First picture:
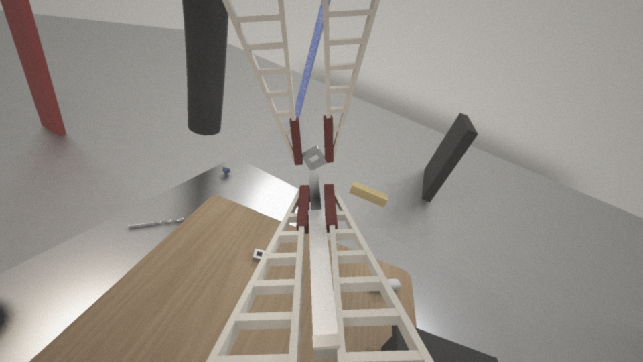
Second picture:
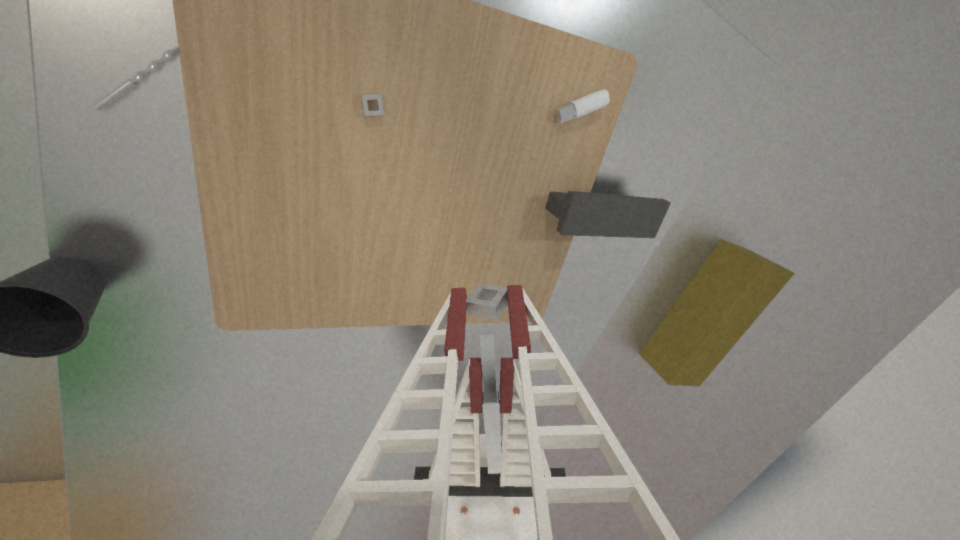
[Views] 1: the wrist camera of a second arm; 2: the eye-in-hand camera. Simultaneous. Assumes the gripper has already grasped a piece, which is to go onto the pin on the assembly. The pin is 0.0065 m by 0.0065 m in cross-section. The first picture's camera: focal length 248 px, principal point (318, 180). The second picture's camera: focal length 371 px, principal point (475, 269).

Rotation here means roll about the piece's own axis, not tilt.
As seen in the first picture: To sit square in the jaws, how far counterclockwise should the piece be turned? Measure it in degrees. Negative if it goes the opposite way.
-25
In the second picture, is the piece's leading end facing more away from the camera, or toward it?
Away
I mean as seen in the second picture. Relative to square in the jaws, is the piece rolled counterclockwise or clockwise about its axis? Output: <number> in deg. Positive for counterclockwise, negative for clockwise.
-25
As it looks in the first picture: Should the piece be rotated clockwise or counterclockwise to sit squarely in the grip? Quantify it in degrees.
Clockwise, 25°
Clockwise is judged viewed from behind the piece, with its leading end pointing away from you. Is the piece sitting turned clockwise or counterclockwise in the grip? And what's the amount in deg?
Clockwise, 25°
